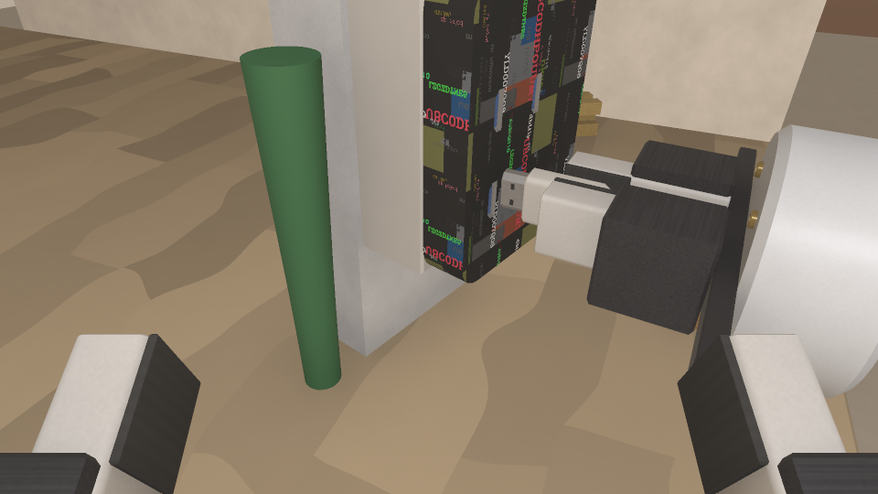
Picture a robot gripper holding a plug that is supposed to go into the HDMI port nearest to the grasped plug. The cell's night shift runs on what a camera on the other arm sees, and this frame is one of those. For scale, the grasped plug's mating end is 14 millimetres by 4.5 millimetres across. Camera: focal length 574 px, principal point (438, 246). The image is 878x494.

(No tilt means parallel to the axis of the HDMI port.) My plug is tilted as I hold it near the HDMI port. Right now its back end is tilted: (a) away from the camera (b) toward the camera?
a
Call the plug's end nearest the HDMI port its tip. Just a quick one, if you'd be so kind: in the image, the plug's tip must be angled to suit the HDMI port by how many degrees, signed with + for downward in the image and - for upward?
-6°
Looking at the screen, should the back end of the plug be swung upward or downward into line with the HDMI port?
downward
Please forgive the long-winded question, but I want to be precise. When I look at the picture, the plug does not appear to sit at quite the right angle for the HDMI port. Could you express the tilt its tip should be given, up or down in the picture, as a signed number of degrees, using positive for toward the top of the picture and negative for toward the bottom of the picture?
+6°
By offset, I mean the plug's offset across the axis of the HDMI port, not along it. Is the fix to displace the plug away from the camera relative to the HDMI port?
Yes
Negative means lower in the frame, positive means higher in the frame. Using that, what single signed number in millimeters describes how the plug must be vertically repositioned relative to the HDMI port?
-5.2 mm
